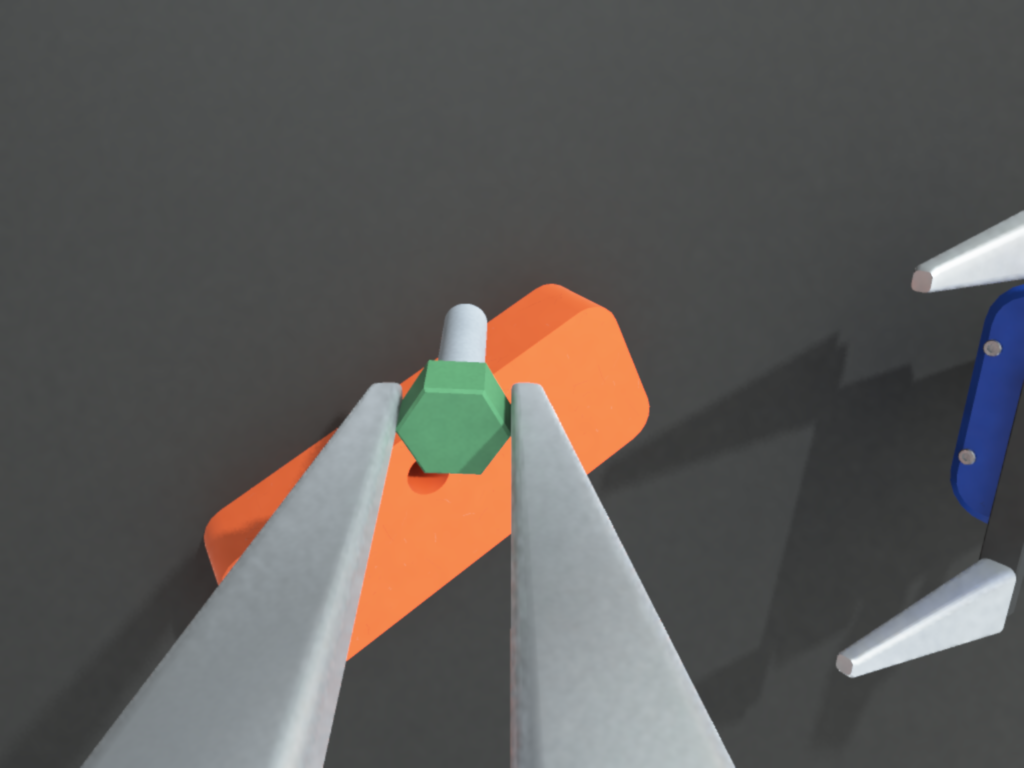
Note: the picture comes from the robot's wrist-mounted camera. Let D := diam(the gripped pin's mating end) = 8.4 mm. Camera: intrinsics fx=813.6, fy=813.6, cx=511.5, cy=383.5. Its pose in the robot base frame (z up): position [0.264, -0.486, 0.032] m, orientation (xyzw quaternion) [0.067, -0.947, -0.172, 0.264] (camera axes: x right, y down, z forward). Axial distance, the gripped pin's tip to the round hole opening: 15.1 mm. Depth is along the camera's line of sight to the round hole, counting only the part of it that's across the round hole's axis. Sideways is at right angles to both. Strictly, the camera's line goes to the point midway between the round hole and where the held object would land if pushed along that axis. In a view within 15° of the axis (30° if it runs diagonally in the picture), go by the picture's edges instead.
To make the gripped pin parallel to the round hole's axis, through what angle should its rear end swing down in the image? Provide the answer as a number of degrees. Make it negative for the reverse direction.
-25
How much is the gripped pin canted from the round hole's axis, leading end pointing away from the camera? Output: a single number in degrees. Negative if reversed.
+15
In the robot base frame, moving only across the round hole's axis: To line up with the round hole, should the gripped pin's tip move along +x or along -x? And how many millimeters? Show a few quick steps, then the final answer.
Move down in the image ≈ 29.3 mm, along [0.59, 0.81, 0.00]
Move farther from the camera ≈ 30.0 mm, along [-0.81, 0.59, 0.00]
x: 29.3 × 0.59 + 30.0 × -0.81 = -7.0 mm
So: -x, 7.0 mm
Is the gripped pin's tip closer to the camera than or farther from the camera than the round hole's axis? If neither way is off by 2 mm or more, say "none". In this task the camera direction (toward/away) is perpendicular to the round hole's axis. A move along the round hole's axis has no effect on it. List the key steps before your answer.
Leading end at [466, 321], round hole at [428, 474]
Gap along the axis ≈ 15.1 mm
Pushed straight in, it lands at [435, 300]
Its miss has a component of 113.7 px closer to the camera
Scale that way ≈ 3.78 px/mm
Offset = 113.7 / 3.78 = 30.1 mm
So: closer
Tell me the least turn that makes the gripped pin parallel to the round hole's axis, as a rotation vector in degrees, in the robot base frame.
[13, -26, 0]
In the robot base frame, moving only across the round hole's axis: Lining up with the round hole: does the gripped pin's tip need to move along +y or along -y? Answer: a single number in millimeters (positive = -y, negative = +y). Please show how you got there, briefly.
Move down in the image ≈ 29.3 mm, along [0.59, 0.81, 0.00]
Move farther from the camera ≈ 30.0 mm, along [-0.81, 0.59, 0.00]
y: 29.3 × 0.81 + 30.0 × 0.59 = 41.4 mm
So: -41.4
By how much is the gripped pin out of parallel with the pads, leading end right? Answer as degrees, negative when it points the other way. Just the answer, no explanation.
0
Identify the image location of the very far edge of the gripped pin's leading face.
[476, 334]
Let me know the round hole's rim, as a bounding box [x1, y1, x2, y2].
[407, 453, 449, 494]
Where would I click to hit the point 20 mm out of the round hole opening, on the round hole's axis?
[465, 516]
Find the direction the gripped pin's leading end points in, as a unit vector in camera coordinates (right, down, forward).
[0.00, -0.50, 0.87]
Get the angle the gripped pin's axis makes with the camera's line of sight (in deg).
26°
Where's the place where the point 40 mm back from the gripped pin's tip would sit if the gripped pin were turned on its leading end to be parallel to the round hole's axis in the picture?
[574, 397]
